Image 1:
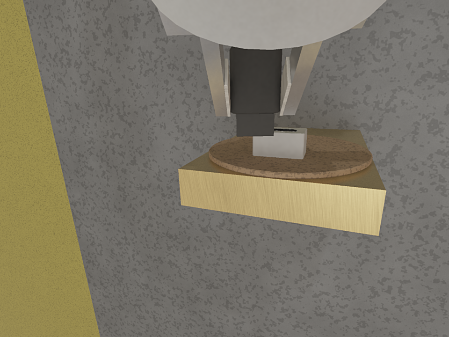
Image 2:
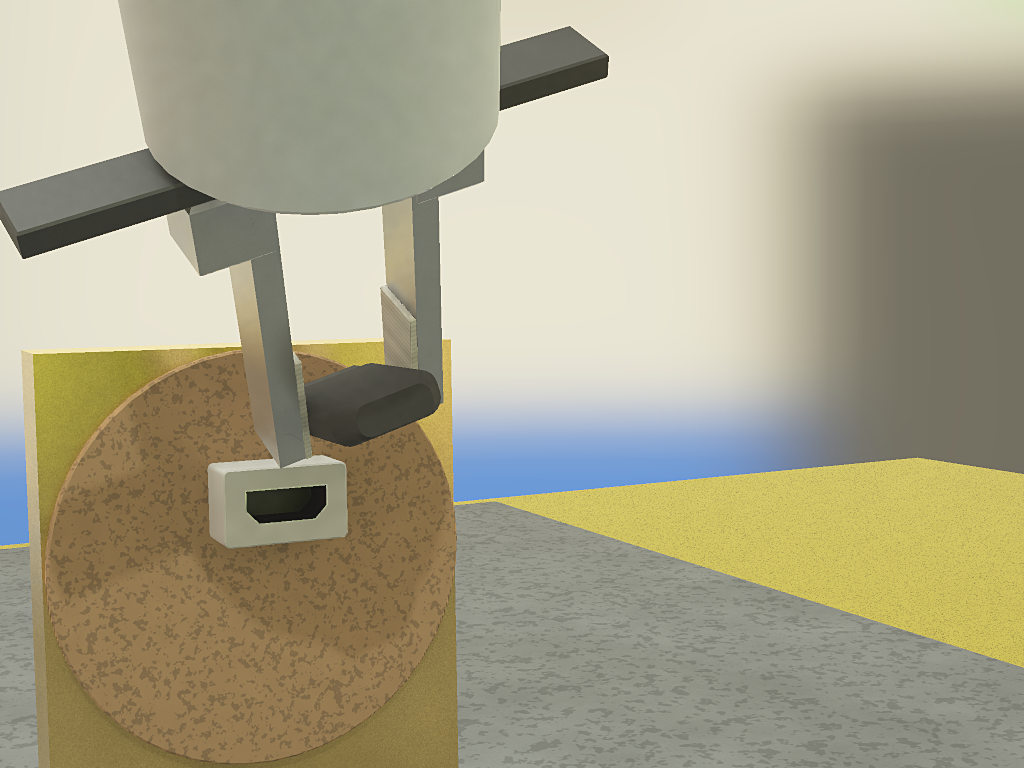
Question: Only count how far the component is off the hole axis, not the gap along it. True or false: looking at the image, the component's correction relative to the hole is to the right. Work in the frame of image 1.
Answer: True

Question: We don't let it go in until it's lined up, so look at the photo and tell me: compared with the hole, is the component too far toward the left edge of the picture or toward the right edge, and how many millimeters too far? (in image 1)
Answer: Toward the left edge, 15.1 mm

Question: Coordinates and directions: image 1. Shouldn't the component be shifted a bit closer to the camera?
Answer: No
